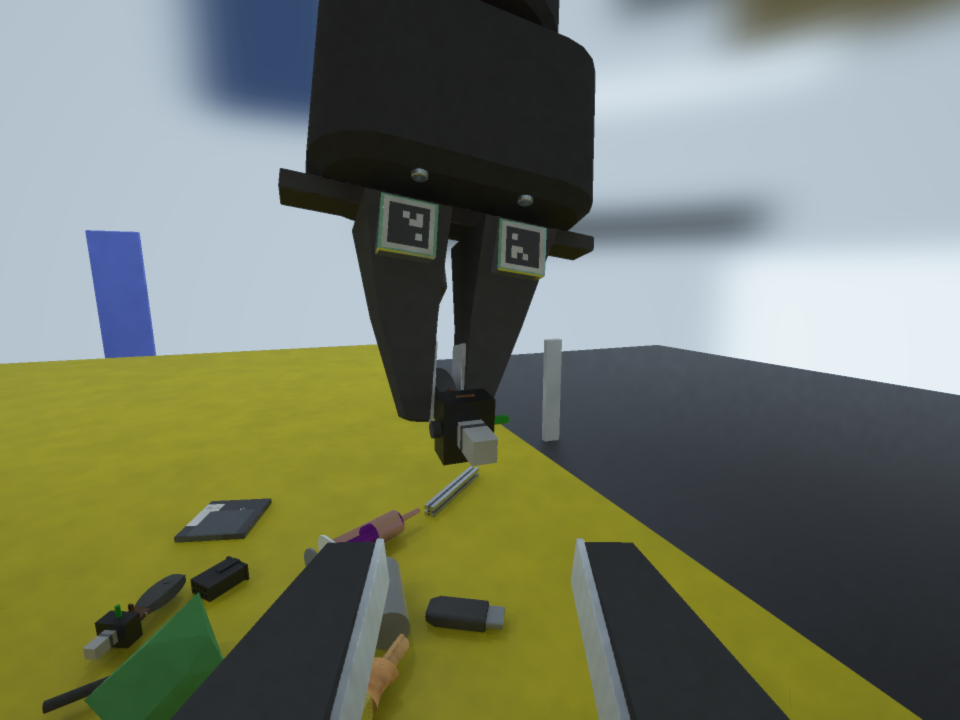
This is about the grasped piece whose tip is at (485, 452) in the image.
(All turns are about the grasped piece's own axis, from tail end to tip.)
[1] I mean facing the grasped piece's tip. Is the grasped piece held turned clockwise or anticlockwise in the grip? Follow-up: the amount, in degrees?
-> 8.2 degrees anticlockwise
